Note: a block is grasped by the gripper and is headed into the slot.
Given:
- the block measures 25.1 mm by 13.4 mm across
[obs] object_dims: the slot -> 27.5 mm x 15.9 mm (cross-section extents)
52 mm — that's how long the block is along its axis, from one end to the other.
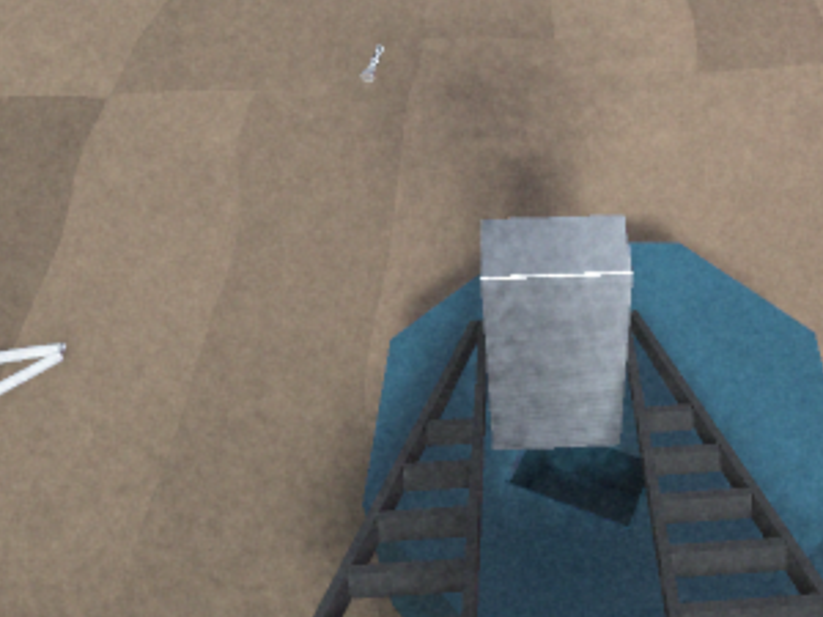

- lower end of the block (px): x=555, y=418
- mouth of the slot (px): x=581, y=469
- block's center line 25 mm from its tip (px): x=555, y=342
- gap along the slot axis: 24.1 mm
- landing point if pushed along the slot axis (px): x=559, y=482
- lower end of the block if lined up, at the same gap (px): x=579, y=405
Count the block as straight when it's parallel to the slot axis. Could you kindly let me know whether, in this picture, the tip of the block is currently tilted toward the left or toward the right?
The tip is tilted toward the left.
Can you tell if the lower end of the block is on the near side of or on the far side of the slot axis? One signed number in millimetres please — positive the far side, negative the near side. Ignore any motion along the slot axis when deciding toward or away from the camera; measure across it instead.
-2.7
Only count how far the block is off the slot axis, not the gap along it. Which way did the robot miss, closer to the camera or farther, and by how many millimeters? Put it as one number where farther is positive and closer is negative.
-2.7 mm
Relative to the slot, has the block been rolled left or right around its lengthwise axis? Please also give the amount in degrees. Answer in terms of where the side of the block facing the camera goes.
26° right
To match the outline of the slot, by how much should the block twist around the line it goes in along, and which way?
Clockwise, 26°.
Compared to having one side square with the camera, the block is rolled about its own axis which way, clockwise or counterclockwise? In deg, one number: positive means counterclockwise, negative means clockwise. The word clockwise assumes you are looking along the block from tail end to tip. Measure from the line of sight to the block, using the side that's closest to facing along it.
3
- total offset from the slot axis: 5.8 mm
